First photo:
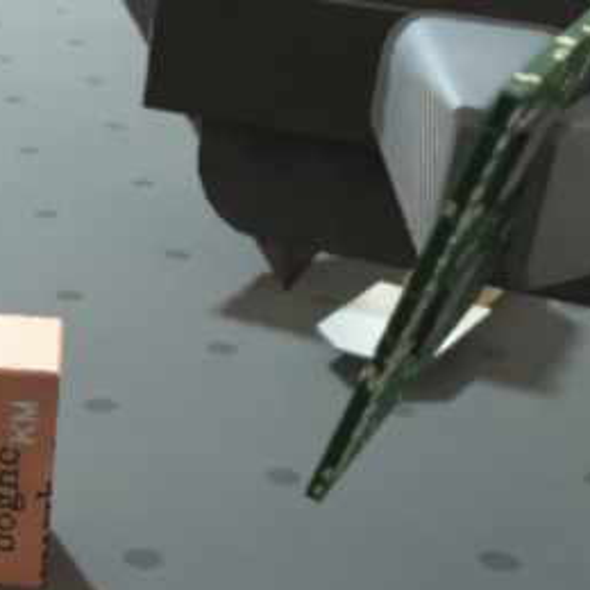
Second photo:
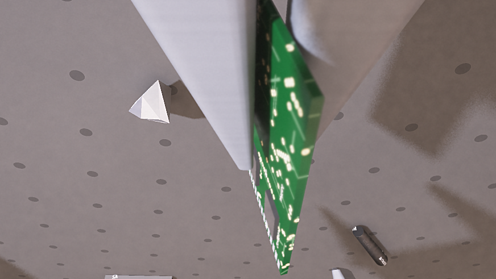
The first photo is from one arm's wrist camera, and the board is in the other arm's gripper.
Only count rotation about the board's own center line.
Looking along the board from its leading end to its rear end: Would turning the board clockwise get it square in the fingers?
No

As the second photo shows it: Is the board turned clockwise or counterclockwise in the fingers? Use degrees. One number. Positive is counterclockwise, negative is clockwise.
14.5
